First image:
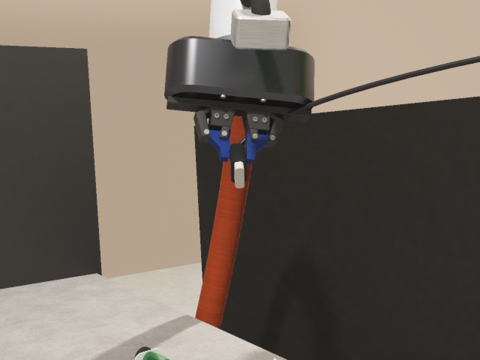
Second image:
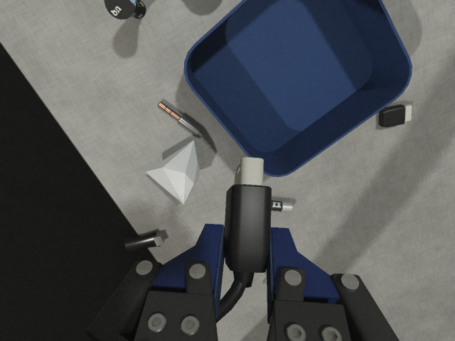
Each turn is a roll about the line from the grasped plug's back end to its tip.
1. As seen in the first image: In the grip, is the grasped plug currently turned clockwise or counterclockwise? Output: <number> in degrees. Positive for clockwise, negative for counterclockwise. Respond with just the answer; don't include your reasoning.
-9
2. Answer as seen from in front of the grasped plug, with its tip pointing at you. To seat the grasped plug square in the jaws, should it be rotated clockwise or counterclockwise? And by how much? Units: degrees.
Clockwise, 9°
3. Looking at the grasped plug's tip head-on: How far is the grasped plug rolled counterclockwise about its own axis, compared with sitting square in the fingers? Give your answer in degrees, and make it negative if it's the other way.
9
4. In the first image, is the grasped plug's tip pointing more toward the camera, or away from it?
Toward
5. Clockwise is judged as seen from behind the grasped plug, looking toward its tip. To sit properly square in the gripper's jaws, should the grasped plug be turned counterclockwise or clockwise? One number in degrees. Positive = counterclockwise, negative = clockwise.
9
